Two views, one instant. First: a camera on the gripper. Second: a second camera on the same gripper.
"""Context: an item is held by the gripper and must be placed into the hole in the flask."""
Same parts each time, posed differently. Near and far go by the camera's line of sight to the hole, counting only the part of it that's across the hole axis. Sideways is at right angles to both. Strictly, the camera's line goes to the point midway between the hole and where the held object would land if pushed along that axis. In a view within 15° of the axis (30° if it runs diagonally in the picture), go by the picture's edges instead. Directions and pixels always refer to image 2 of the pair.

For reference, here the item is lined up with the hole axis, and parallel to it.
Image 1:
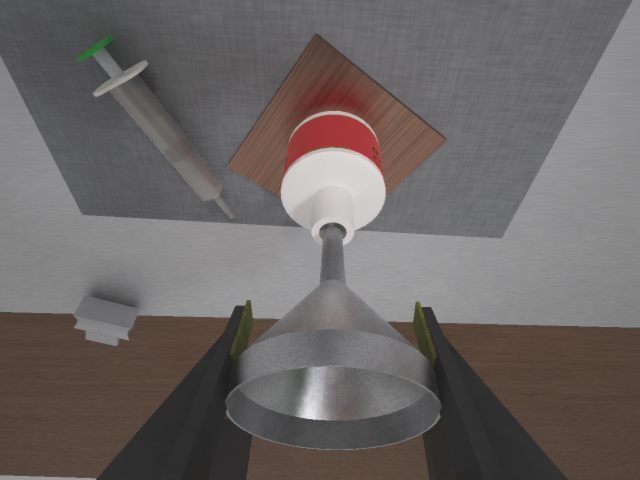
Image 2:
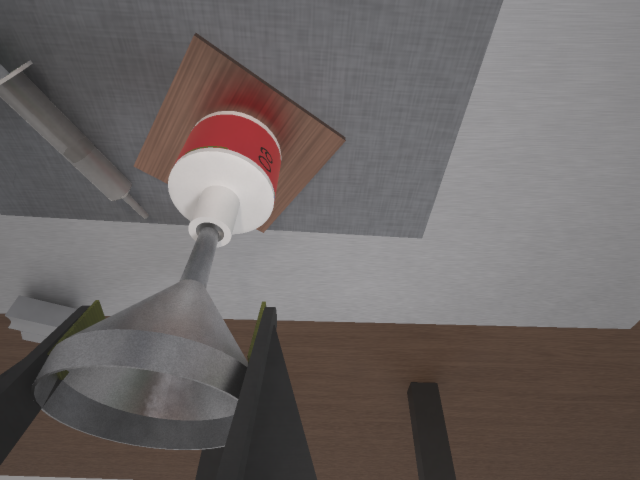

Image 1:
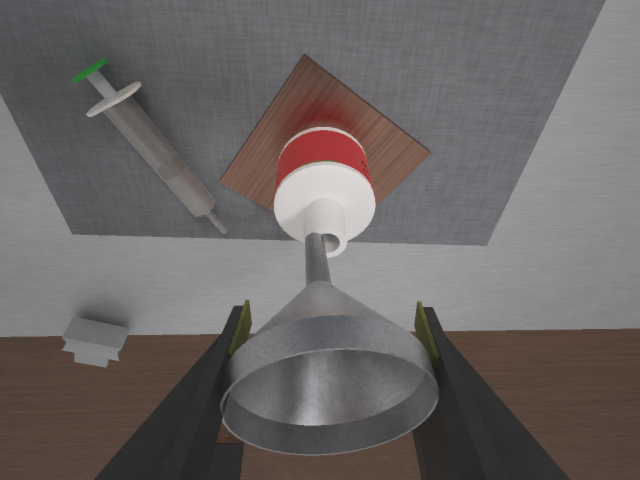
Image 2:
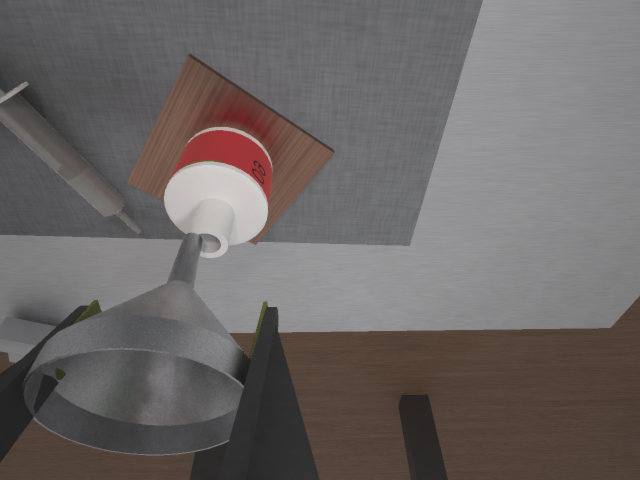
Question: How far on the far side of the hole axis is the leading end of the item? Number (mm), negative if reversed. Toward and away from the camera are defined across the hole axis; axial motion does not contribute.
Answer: -1
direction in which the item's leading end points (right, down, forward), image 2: [-0.07, -0.65, 0.76]
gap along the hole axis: 1 mm

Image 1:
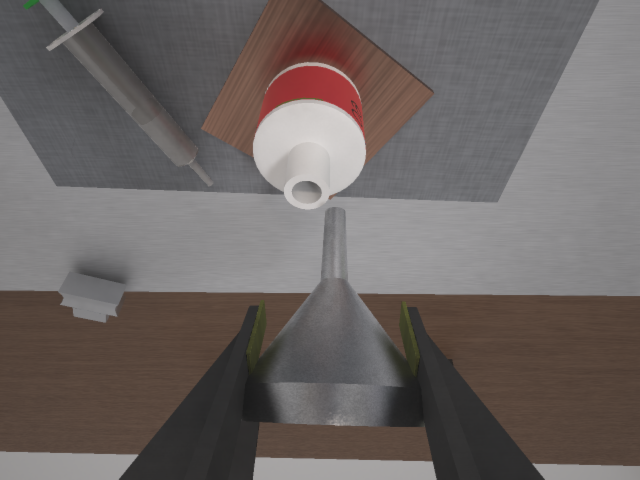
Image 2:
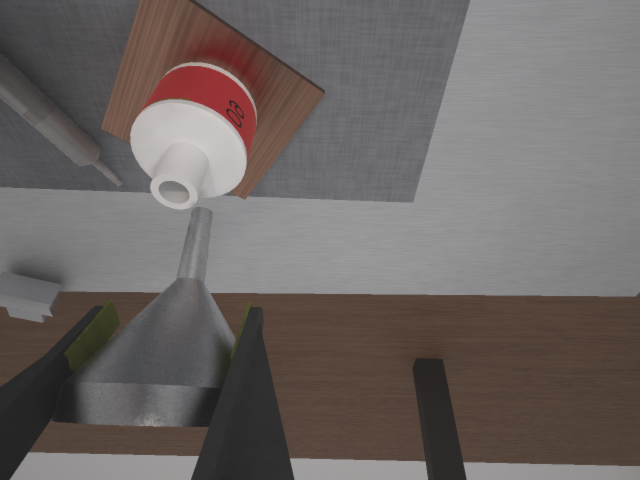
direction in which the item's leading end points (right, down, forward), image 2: [0.03, -0.91, 0.41]
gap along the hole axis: 6 mm

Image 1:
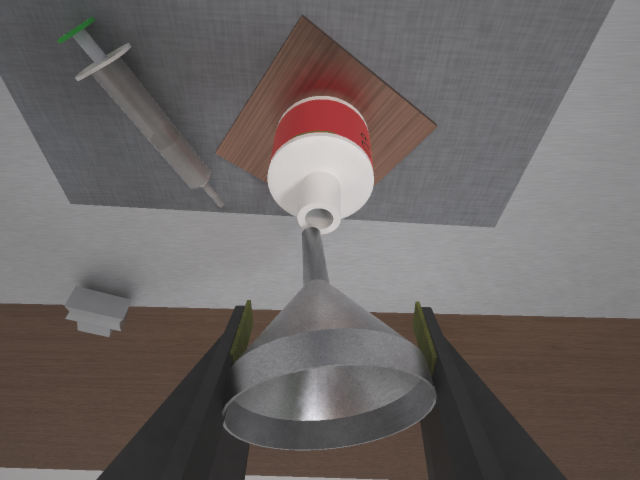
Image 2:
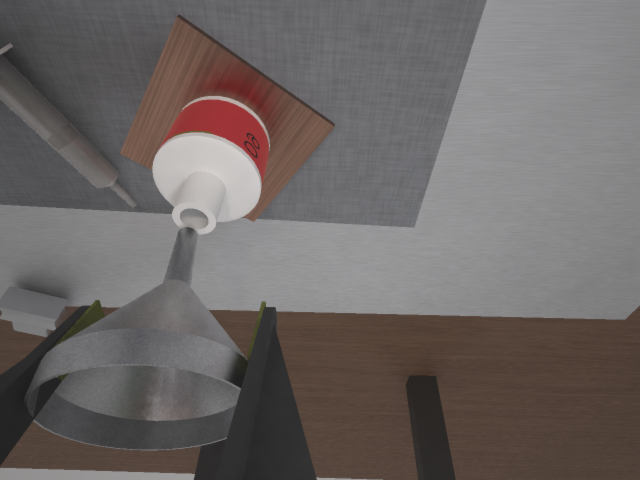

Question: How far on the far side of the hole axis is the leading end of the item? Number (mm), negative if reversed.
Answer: 7
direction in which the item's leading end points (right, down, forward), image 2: [-0.09, -0.71, 0.70]
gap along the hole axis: 3 mm
